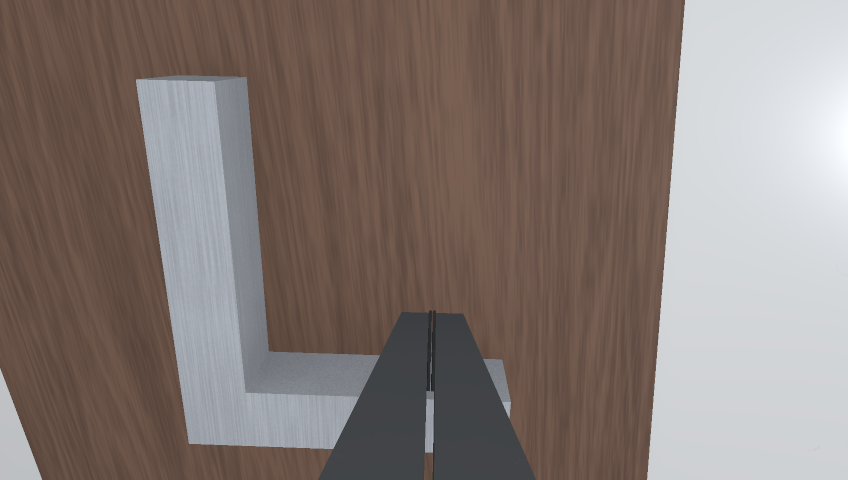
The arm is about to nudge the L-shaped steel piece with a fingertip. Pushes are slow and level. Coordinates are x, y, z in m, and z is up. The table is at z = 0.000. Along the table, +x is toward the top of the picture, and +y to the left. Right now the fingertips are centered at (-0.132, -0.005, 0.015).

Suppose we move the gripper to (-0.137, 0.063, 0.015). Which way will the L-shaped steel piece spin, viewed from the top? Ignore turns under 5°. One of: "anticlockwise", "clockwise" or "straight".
straight
